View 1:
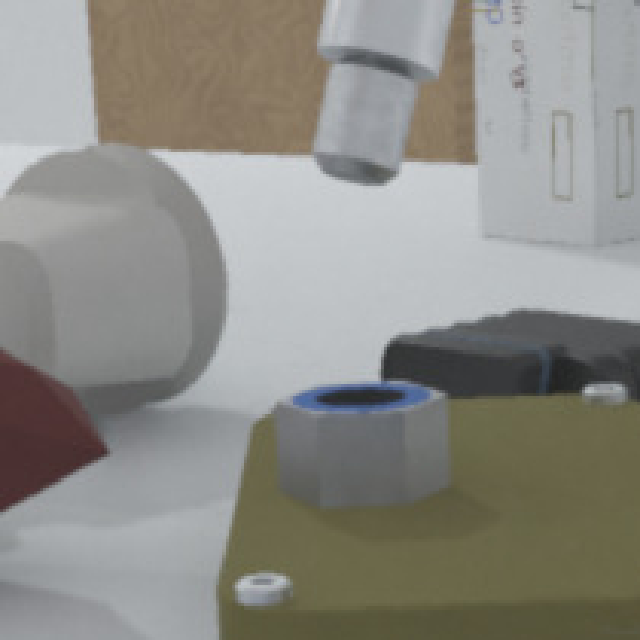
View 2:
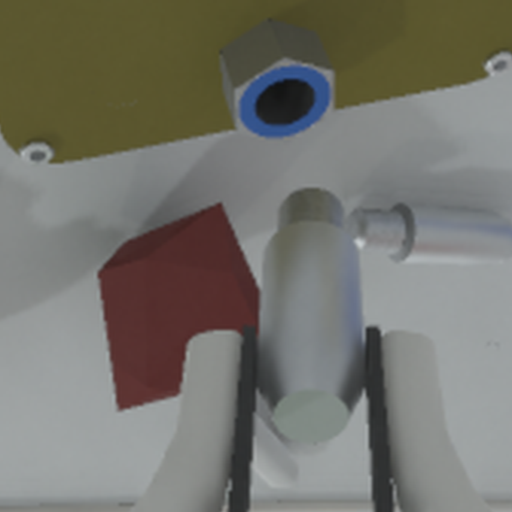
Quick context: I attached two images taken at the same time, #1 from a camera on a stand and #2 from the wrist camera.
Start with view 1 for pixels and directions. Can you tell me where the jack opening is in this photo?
(360, 397)
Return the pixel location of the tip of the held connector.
(352, 178)
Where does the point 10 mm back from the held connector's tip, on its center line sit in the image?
(370, 96)
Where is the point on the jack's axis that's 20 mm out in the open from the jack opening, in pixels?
(353, 234)
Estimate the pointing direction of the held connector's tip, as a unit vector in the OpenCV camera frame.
[-0.21, 0.97, 0.07]
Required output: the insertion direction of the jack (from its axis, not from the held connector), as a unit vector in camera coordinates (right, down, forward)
[0.04, 0.94, 0.33]
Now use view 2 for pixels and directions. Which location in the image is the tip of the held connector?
(311, 209)
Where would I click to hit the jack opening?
(285, 102)
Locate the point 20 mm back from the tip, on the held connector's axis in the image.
(311, 283)
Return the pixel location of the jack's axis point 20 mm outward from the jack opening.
(315, 179)
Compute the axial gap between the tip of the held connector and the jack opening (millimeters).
26.4
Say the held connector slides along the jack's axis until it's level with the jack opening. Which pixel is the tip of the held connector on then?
(272, 104)
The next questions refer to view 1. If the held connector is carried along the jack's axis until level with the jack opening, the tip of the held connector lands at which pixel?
(361, 393)
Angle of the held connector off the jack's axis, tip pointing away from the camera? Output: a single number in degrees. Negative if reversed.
-15
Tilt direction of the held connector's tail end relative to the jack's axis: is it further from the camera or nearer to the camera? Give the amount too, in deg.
15 deg further
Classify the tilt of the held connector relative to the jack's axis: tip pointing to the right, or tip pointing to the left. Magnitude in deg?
15 deg left
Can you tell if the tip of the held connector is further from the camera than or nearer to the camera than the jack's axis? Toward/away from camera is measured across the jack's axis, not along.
further
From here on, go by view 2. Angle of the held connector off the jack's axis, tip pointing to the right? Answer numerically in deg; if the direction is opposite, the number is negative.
11
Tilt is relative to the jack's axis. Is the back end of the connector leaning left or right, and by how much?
Left, 11°
